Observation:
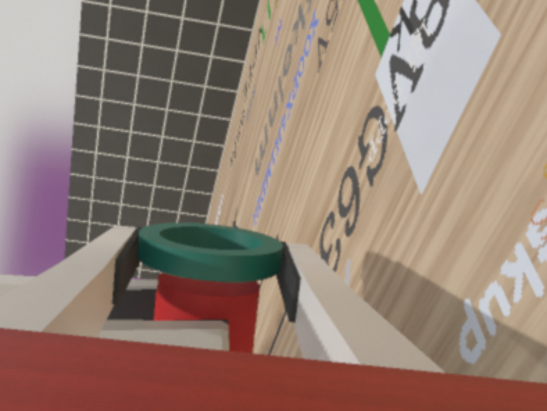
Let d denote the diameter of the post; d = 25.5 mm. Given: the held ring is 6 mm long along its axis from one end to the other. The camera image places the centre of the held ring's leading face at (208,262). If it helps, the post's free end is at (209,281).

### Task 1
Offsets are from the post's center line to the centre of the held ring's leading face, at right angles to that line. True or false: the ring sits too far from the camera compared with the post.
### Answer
True
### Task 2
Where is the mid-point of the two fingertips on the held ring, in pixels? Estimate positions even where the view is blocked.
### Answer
(209,252)
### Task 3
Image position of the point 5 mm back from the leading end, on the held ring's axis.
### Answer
(210,242)
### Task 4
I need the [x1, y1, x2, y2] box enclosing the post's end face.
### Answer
[157, 267, 260, 296]
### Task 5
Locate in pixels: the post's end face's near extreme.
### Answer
(207,295)
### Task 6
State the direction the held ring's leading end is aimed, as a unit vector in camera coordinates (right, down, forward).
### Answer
[-0.10, 0.98, 0.16]
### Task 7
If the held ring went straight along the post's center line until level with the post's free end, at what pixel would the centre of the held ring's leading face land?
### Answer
(207,277)
